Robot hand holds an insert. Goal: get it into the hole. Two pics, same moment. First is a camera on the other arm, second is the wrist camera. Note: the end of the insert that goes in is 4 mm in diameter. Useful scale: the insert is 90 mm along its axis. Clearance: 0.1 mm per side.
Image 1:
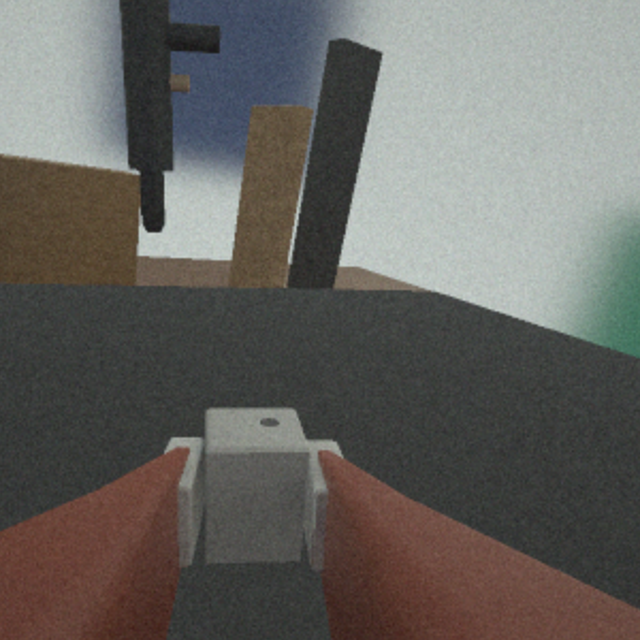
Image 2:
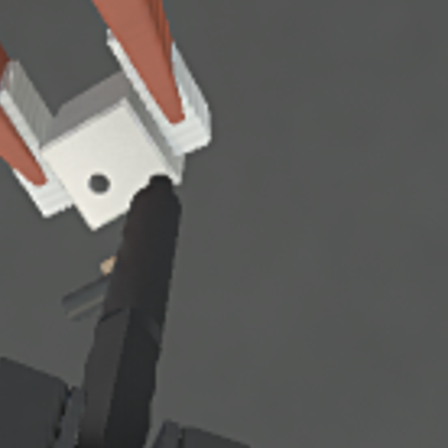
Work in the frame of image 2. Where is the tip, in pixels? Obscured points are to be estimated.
[161, 181]

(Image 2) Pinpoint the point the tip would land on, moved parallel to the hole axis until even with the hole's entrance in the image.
[179, 98]

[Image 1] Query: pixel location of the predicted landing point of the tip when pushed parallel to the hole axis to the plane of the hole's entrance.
[161, 437]

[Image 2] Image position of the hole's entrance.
[98, 184]

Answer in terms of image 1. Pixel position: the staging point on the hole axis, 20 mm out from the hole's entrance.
[274, 335]

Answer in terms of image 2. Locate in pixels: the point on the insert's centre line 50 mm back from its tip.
[122, 367]

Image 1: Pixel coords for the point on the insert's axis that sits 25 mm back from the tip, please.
[147, 62]

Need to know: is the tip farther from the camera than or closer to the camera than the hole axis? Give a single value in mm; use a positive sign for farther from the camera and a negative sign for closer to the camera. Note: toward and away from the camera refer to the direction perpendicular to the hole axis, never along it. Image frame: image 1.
-7.3

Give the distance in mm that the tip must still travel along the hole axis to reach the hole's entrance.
40.5 mm

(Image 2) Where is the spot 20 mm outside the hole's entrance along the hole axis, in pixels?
[83, 227]

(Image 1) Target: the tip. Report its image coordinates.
[153, 231]

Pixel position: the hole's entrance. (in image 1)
[269, 422]
